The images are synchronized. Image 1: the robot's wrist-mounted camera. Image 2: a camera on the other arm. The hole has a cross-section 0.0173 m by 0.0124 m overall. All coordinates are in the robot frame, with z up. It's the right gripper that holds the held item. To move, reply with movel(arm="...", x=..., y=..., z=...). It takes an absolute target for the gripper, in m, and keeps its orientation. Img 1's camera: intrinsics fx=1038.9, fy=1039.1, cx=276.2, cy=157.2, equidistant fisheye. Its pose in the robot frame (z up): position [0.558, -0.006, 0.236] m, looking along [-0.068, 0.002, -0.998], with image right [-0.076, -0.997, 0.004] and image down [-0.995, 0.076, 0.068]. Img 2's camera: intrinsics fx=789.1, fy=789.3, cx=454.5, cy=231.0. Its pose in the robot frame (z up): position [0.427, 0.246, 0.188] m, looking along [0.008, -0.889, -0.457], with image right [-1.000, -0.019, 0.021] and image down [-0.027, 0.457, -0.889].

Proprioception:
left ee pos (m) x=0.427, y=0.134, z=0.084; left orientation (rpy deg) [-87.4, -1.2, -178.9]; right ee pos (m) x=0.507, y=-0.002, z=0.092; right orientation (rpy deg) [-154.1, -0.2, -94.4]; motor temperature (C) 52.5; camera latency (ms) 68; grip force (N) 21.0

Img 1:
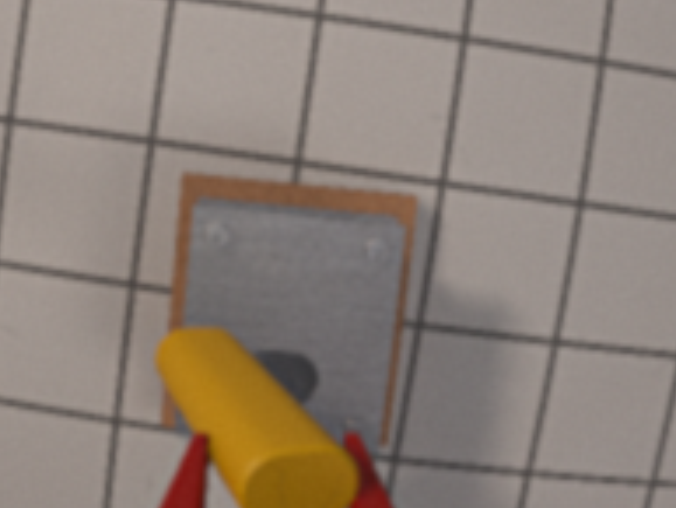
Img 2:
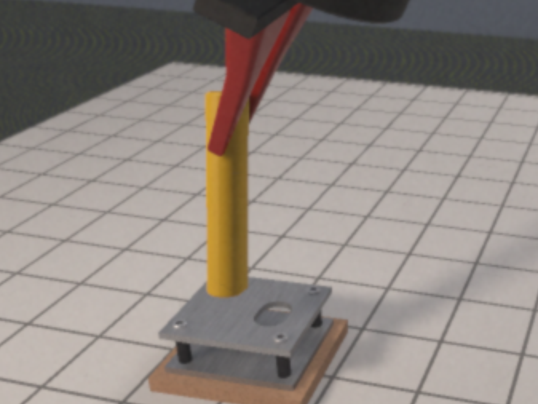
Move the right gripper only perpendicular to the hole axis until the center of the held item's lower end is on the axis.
movel(arm="right", x=0.496, y=-0.017, z=0.092)

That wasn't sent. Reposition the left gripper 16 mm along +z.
movel(arm="left", x=0.427, y=0.134, z=0.100)

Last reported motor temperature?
52.5 C
